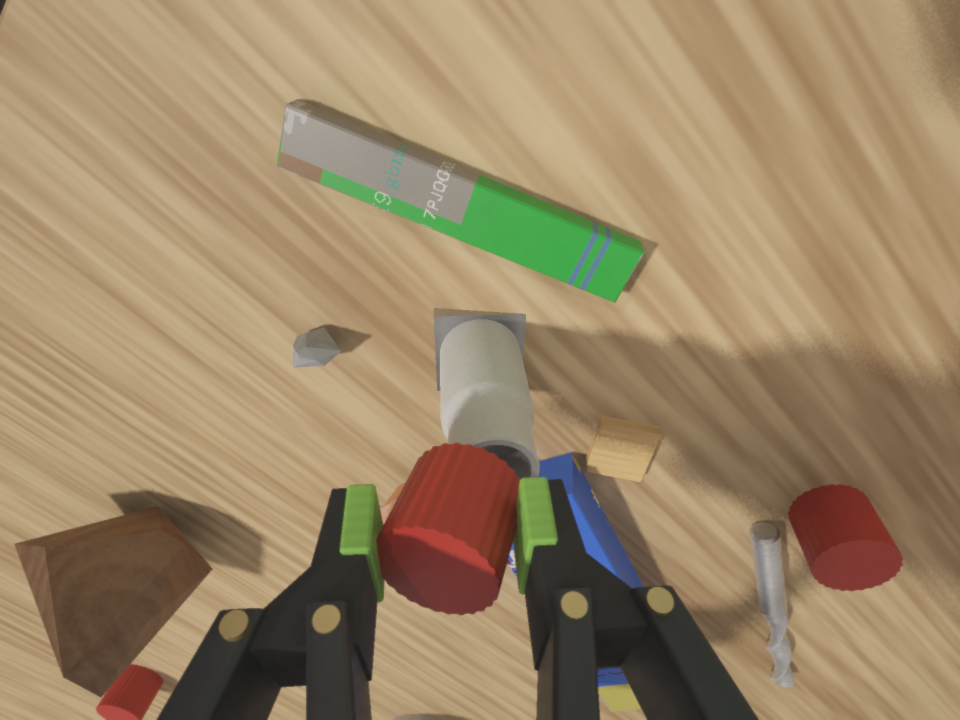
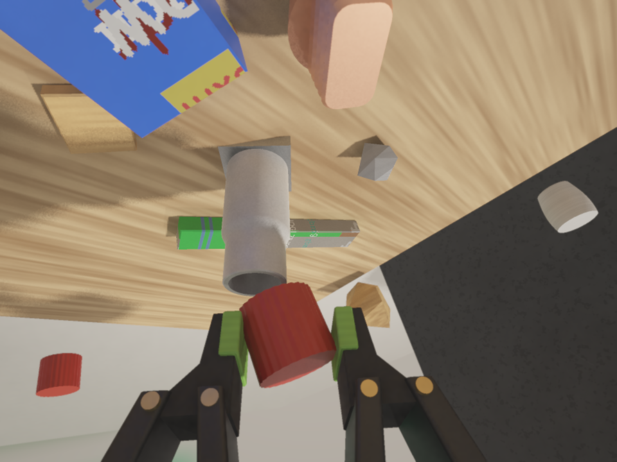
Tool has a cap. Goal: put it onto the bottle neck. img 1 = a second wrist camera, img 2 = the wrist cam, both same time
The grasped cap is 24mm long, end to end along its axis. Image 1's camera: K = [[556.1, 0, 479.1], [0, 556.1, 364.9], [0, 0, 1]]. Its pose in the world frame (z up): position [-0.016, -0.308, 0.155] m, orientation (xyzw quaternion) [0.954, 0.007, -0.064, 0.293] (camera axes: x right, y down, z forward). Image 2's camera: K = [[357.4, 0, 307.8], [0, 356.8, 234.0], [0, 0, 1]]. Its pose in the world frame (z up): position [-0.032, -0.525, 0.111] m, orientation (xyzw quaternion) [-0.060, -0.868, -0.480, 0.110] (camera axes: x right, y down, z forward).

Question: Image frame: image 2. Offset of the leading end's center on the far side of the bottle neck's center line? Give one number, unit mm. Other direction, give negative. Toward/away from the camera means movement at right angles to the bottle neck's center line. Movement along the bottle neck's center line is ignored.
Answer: 1.7

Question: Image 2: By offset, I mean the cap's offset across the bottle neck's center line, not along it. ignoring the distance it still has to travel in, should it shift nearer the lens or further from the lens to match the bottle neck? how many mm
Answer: nearer the lens, 1.7 mm

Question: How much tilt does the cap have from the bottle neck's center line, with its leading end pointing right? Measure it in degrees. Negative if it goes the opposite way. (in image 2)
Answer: -19

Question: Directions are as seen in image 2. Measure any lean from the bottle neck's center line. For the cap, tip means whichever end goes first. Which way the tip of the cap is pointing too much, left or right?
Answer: It points too much to the left.

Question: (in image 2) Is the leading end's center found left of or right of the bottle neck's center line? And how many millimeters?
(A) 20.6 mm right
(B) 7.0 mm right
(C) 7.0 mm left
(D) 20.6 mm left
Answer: B

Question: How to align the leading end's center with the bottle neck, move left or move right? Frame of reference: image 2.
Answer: left
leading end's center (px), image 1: (468, 486)
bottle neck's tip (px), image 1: (494, 472)
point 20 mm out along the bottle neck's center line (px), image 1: (502, 538)
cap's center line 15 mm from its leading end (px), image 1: (448, 536)
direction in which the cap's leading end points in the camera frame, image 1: [0.26, -0.54, 0.80]
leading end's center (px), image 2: (274, 302)
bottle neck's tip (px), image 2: (254, 284)
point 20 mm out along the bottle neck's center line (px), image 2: (253, 340)
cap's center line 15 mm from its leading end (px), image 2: (290, 342)
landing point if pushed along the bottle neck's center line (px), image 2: (274, 286)
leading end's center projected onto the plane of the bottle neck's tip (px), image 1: (466, 467)

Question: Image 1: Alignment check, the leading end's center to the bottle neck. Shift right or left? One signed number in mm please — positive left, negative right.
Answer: -6.7

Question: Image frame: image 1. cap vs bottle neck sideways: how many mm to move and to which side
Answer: 6.7 mm, right
